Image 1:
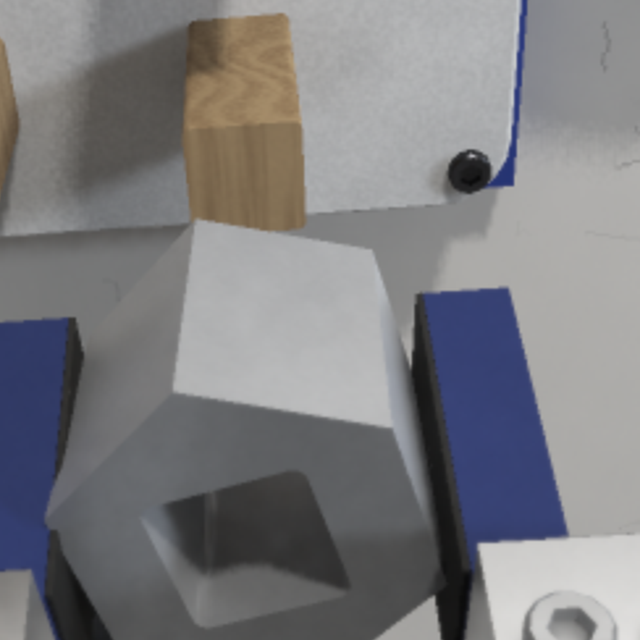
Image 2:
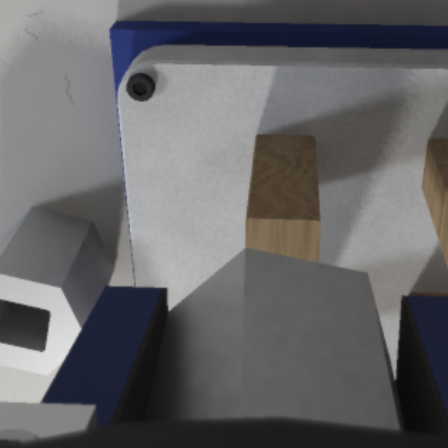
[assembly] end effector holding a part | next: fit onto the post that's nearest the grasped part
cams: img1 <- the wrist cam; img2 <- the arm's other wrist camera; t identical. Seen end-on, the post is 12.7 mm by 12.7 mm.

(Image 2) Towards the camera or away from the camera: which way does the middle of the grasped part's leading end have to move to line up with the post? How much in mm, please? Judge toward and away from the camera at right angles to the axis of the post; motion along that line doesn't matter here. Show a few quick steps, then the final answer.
Image 2: leading end at (278, 337), post at (282, 250)
Image 1: leading end at (255, 361), post at (245, 180)
Let g be the gap along the axis, d the offset away from image 2's camera, and s the offset to the right in image 2
s ≈ -0.2 mm
In image 2 it looks 11.4 mm out along the axis: 0.58 g + 0.81 d = 11.4
In image 1 it looks 16.6 mm out along the axis: 0.45 g - 0.9 d + 0.02 s = 16.6
Solving: g = 26.7 mm, d = -5.1 mm
So: 5.1 mm away

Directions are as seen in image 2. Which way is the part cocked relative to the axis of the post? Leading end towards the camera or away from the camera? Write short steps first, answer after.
If it were straight, the part would be seen about 43° from end-on
It's seen about 45° from end-on
Its tail end leans 45 - 43 = 2° away from the camera, so its leading end points towards the camera
So: Towards

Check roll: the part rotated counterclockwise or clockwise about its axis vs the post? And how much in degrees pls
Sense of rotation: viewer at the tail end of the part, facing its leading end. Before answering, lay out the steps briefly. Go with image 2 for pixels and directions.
Across its leading end, its midline runs from (181, 357) to (379, 316)
Matched to the post, that would run from (176, 337) to (380, 337)
So it's rolled about 16° counterclockwise
So: 16° counterclockwise
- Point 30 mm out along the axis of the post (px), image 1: (251, 333)
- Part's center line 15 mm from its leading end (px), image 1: (251, 457)
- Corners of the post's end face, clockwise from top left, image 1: (181, 129), (302, 120), (306, 228), (192, 237)
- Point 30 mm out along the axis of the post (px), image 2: (278, 385)
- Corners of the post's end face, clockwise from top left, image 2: (245, 218), (320, 220), (317, 281), (245, 279)
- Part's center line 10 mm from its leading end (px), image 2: (280, 399)
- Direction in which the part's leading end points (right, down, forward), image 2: [0.00, -0.48, 0.88]
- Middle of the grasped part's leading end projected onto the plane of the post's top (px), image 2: (282, 224)
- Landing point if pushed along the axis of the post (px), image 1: (249, 224)

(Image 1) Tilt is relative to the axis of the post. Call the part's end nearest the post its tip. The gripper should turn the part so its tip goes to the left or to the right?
So the tip goes to the left.
